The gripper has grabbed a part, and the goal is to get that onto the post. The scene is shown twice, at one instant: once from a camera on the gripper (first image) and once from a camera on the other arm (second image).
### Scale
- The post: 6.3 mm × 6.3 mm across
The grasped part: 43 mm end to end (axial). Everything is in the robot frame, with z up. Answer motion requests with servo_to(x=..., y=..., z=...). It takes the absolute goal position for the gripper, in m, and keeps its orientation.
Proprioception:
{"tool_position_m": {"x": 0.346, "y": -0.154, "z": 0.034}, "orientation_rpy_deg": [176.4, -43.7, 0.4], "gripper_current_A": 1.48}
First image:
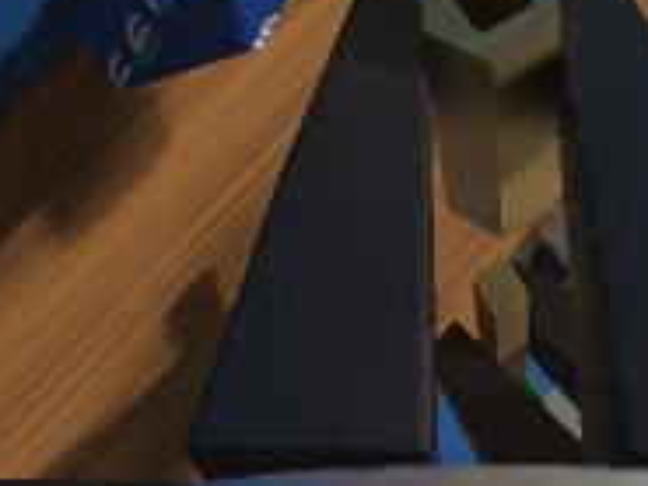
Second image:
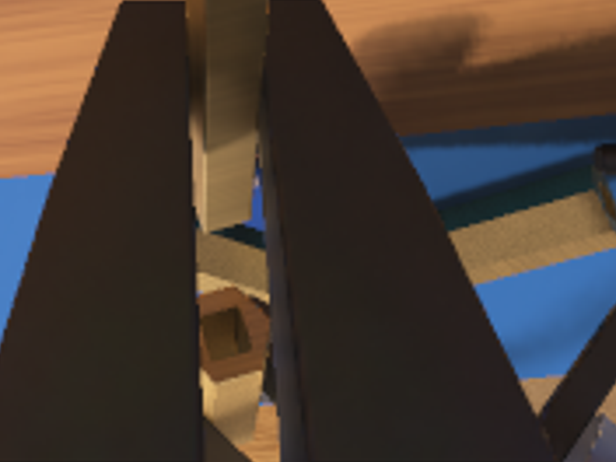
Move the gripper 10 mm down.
servo_to(x=0.346, y=-0.154, z=0.024)
